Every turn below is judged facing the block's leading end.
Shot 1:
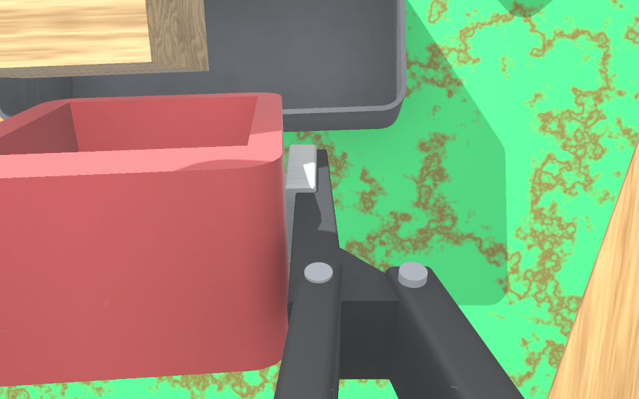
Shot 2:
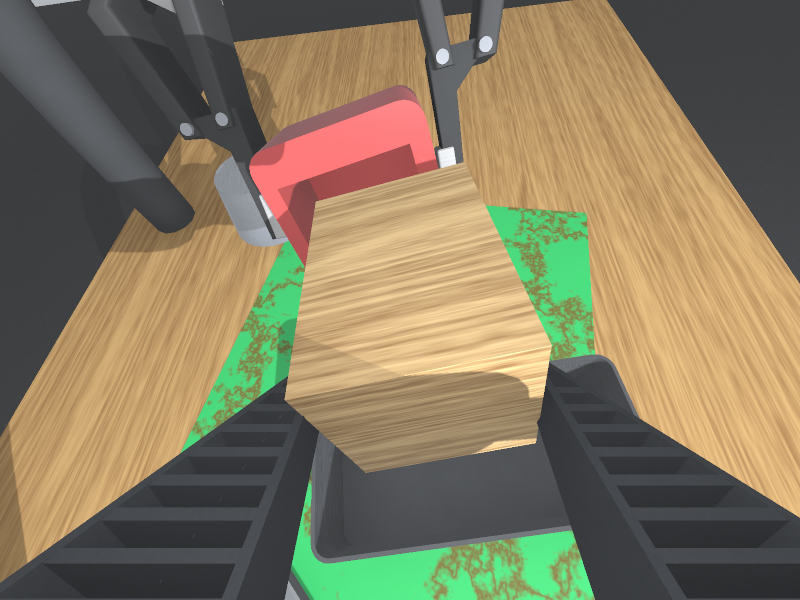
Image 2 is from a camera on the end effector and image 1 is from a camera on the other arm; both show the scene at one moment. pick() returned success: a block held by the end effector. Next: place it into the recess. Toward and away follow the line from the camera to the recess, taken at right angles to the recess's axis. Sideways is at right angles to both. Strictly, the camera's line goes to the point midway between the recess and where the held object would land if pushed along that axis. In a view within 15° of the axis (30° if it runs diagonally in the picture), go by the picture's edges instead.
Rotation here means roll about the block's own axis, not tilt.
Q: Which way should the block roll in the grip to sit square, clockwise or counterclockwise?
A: counterclockwise
